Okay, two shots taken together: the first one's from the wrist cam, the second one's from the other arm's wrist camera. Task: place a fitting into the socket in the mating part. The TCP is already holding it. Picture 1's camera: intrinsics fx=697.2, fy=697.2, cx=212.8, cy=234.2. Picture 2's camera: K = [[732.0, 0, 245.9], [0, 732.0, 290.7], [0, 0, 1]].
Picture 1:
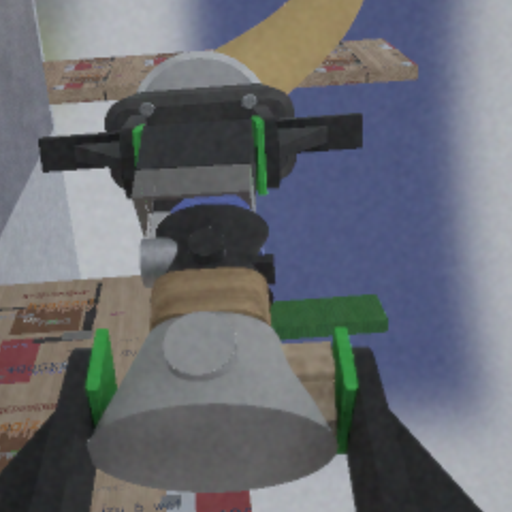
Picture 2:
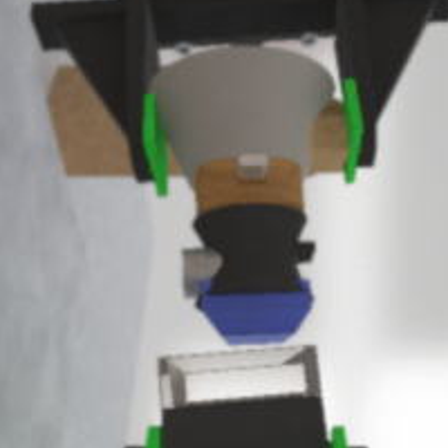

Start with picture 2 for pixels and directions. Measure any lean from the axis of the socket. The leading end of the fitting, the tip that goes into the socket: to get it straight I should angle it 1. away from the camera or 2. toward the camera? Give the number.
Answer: 1

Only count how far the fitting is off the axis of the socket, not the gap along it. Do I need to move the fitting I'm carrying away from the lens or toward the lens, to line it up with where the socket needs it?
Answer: I need to move it toward the lens.

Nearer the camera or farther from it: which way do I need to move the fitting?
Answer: Nearer the camera.

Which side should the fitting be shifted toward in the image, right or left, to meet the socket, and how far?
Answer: Left, 5 mm

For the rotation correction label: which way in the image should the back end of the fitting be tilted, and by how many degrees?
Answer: Left, 2°

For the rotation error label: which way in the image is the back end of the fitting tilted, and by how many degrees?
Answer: Right, 2°
